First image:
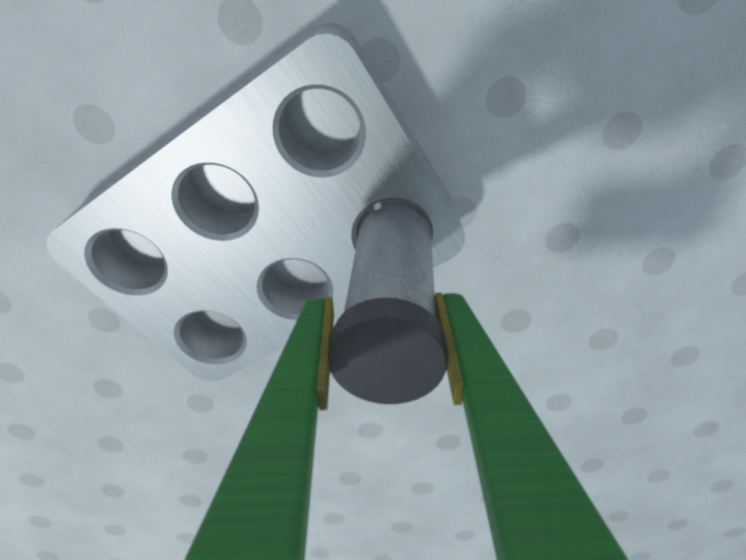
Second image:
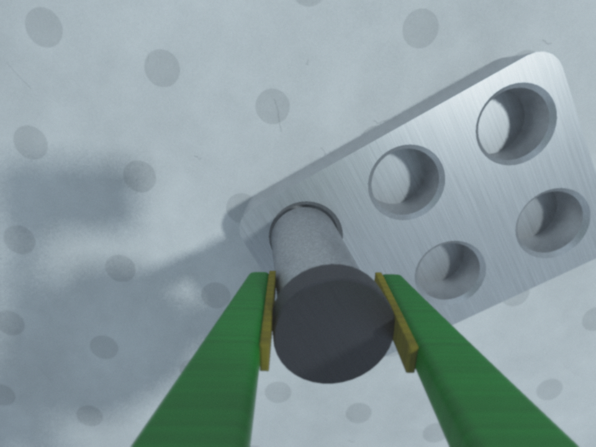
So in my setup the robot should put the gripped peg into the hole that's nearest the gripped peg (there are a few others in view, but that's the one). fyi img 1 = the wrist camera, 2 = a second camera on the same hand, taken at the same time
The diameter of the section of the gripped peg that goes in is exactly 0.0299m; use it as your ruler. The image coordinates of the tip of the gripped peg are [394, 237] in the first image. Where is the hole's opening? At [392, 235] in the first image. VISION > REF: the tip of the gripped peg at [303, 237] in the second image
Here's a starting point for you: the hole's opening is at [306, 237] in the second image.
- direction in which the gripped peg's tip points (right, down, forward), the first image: [0.07, -0.56, 0.82]
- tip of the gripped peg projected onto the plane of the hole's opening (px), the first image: [394, 235]
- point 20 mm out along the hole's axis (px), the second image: [307, 254]
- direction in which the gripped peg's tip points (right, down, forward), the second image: [-0.10, -0.33, 0.94]
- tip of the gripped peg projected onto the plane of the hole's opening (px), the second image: [303, 236]
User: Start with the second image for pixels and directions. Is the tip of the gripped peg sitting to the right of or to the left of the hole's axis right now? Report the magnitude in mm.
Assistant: 1.0 mm left
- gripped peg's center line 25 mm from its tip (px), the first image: [392, 270]
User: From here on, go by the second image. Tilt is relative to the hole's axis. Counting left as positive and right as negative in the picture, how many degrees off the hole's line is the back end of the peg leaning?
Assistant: -5°
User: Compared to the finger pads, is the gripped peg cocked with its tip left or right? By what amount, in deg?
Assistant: 5° left
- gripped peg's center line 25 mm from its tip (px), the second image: [311, 260]
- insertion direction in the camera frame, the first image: [-0.02, -0.57, 0.82]
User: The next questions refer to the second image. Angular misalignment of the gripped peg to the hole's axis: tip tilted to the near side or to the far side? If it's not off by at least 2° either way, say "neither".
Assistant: neither
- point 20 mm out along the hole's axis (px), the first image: [394, 261]
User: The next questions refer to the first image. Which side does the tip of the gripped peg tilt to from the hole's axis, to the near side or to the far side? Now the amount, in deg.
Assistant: 1° to the far side
